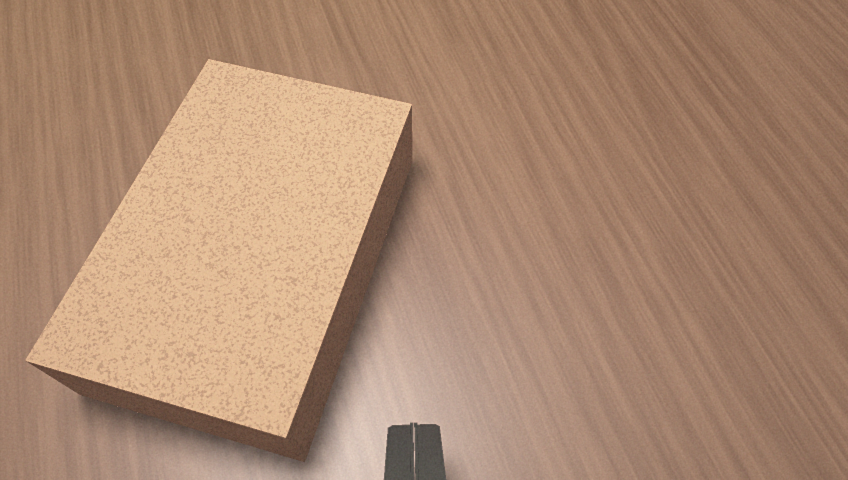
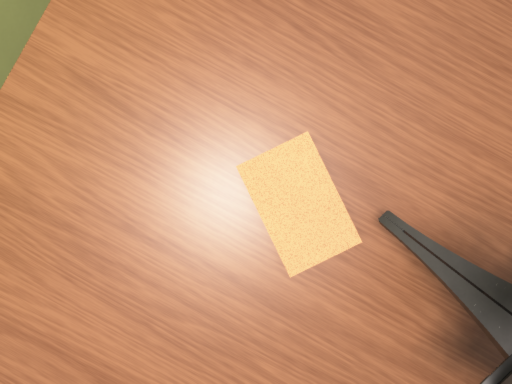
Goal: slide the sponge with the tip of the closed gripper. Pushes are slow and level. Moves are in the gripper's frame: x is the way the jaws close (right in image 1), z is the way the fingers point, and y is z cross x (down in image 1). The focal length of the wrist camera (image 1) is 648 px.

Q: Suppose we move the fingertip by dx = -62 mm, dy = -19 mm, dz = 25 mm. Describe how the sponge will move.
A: It slides, and turns clockwise by about 30° (seen from above).

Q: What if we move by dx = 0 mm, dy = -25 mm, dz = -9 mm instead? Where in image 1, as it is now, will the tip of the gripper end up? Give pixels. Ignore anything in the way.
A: (412, 368)
